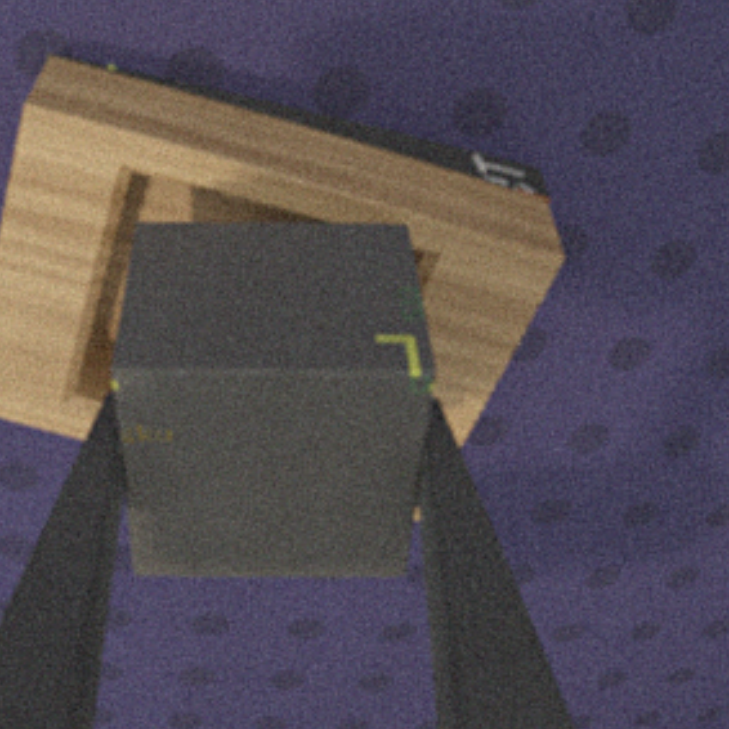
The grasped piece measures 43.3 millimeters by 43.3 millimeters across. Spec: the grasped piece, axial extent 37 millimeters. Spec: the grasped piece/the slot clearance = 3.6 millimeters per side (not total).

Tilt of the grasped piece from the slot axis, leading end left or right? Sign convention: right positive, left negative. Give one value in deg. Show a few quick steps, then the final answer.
Leading end at (270, 327)
30 mm back along its center line: (271, 451)
If it were straight, that would be at (261, 449)
The difference has a component of 10.1 px right
At about 6.71 px/mm, that's 10.1 / 6.71 = 1.5 mm
Its back end leans asin(1.5 / 30) = 3° that way, so its leading end points left
Answer: -3
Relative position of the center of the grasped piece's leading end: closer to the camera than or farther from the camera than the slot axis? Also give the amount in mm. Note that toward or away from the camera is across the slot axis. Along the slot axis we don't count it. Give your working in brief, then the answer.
Leading end at (270, 327), slot at (237, 335)
Gap along the axis ≈ 2.4 mm
Pushed straight in, it lands at (271, 319)
Its miss has a component of 19.4 px closer to the camera
Scale that way ≈ 4.59 px/mm
Offset = 19.4 / 4.59 = 4.2 mm
Answer: closer, 4.2 mm
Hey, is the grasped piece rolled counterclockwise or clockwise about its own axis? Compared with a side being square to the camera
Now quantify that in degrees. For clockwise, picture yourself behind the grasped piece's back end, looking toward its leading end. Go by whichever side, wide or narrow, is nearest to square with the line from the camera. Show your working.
Across its leading end, its midline runs from (147, 326) to (392, 328)
Square to the camera, that would run from (148, 328) to (392, 326)
So it's rolled about 1° clockwise
Answer: clockwise, 1 degree
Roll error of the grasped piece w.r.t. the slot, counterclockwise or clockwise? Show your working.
Across its leading end, its midline runs from (147, 326) to (392, 328)
Matched to the slot, that would run from (150, 299) to (385, 354)
So it's rolled about 16° counterclockwise
Answer: counterclockwise
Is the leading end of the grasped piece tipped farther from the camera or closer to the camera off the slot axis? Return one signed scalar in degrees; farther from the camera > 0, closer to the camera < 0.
-1
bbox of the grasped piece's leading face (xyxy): [141, 223, 402, 418]
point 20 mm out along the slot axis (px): (229, 411)
